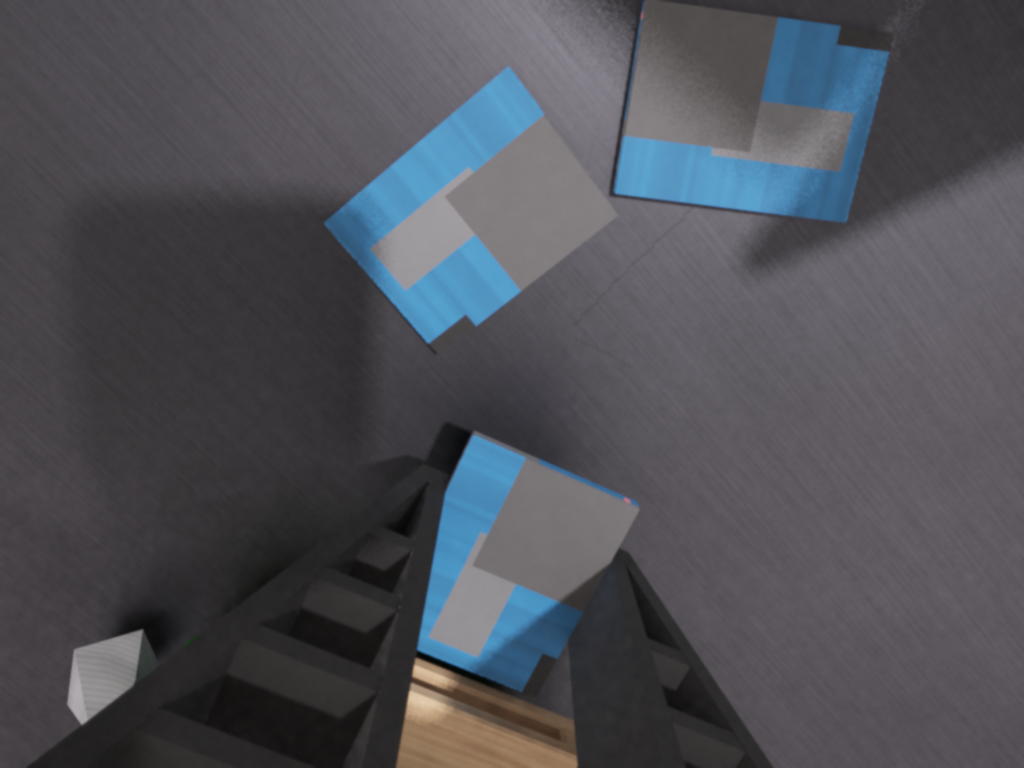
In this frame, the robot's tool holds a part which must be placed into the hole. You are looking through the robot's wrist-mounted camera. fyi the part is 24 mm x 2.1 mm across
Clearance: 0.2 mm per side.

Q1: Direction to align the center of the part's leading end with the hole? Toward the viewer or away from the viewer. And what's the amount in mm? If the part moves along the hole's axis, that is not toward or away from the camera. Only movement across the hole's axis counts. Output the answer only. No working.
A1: toward, 0.6 mm
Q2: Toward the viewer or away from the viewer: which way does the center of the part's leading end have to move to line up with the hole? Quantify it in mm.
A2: toward, 0.6 mm
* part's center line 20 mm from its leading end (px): (518, 544)
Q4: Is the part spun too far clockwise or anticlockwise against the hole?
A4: clockwise
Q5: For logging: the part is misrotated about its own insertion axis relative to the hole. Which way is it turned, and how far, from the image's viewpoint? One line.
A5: clockwise 2 degrees
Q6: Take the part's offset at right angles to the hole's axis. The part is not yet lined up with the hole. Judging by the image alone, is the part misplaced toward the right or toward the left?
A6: Toward the left
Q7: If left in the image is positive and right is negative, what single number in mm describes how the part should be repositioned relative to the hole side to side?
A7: -5.9 mm
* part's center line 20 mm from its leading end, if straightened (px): (521, 549)
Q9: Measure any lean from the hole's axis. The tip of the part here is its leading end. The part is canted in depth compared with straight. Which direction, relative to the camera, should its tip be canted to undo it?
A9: Away from the camera
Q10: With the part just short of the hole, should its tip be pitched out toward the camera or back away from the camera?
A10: Back away from the camera
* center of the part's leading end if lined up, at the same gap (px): (493, 687)
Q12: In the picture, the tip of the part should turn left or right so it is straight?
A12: left
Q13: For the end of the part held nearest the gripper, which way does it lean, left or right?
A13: left
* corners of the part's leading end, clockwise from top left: (379, 626), (535, 689), (535, 698), (377, 634)
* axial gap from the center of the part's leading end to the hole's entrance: 2.7 mm
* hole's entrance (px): (484, 702)
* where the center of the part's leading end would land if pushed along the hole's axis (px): (449, 676)
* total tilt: 3 degrees
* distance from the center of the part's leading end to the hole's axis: 6.0 mm
